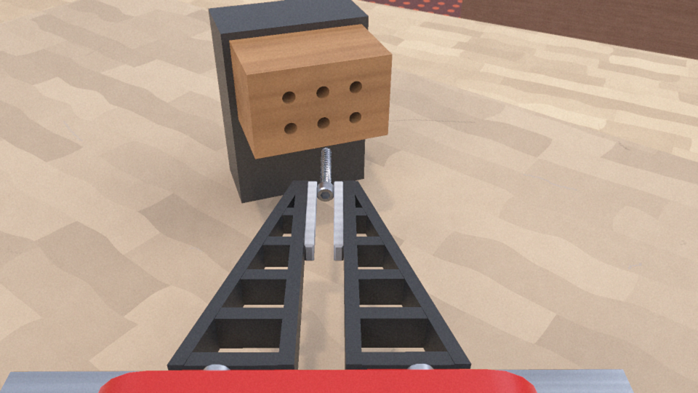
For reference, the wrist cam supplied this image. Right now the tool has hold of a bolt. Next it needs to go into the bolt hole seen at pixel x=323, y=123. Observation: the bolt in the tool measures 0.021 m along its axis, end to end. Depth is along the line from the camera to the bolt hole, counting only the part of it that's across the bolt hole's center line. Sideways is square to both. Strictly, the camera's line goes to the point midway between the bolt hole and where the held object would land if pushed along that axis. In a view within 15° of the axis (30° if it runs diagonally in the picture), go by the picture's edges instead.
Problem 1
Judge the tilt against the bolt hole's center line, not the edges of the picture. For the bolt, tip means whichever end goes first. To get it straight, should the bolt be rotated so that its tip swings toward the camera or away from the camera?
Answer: Toward the camera

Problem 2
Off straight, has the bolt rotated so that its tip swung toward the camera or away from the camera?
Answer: Away from the camera

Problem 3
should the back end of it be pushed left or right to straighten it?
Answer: right

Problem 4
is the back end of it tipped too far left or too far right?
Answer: left

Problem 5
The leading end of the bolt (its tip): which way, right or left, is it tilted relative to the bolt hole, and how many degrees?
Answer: Right, 17°

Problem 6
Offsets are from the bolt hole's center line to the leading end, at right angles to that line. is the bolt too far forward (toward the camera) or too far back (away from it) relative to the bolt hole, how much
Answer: too far back, 1.2 mm

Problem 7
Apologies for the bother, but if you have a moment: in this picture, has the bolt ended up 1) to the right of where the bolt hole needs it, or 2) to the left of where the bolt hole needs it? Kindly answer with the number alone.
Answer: 2

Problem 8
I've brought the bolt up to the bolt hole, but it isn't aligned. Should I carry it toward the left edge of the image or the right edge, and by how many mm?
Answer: The right edge, 3.7 mm

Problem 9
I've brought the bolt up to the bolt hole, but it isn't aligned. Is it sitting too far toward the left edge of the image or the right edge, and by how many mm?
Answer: The left edge, 3.7 mm
